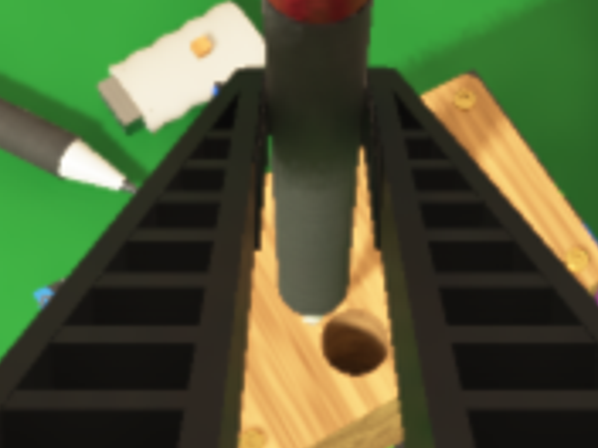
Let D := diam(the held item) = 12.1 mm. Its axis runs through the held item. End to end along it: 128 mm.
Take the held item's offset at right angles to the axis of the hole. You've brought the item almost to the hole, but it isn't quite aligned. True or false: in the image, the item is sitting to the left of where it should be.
True
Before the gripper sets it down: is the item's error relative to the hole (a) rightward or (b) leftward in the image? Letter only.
b
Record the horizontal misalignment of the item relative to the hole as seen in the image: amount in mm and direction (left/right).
8.0 mm left
